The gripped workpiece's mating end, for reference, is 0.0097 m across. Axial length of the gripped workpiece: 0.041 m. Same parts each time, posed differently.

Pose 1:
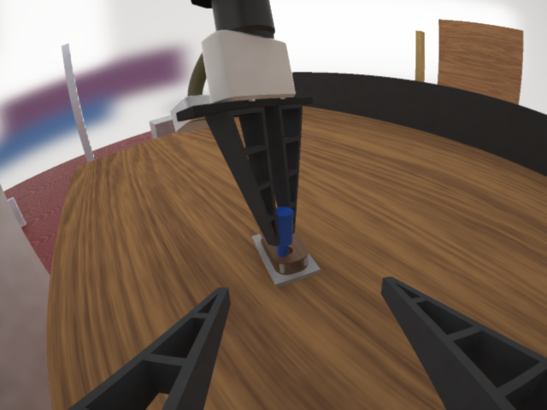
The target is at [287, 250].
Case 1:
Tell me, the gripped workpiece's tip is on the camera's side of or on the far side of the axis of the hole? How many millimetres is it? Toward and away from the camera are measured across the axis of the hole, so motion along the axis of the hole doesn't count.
4.4 mm to the camera's side
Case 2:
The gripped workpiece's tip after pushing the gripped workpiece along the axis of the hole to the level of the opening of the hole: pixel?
[282, 254]

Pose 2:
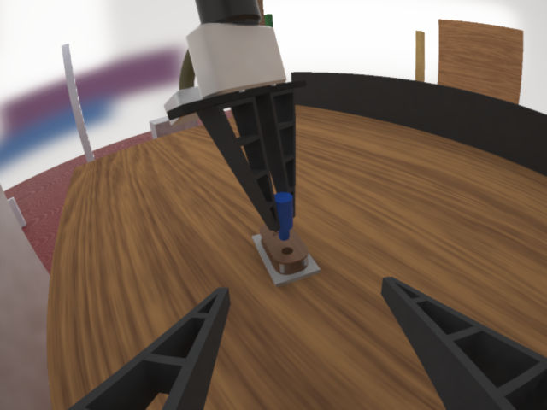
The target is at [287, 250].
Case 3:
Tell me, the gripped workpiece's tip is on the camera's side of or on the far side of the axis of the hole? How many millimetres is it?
8.2 mm to the far side
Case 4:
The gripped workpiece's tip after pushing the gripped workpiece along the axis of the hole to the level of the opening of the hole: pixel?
[284, 244]

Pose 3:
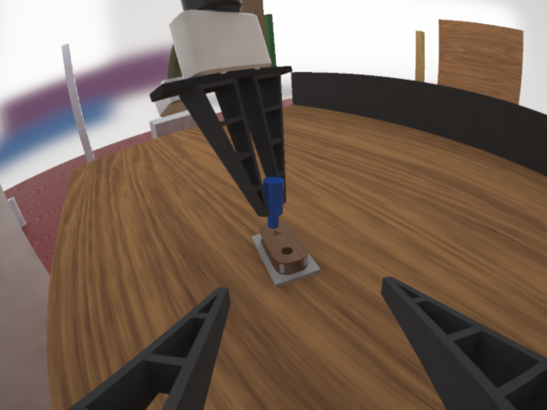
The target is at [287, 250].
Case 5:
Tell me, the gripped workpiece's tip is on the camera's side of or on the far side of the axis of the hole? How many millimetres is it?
6.3 mm to the far side
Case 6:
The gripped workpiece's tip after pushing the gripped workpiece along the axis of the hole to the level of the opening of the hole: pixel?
[275, 246]

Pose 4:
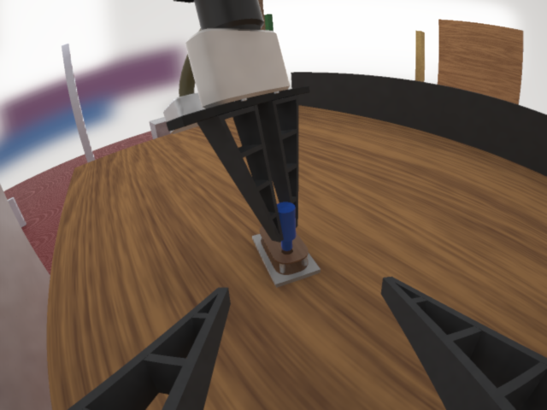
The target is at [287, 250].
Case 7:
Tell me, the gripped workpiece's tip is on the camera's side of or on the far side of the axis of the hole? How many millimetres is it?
0.0 mm
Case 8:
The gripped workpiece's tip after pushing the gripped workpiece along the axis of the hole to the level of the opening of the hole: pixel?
[287, 250]
